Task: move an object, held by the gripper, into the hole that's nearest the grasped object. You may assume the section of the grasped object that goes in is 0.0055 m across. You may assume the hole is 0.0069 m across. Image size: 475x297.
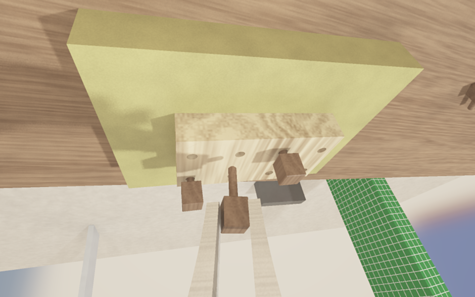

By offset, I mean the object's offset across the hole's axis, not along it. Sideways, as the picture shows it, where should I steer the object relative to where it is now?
Further right
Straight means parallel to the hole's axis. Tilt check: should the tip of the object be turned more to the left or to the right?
left
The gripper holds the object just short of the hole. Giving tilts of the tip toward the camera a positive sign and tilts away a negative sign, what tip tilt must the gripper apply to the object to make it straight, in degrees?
+4°
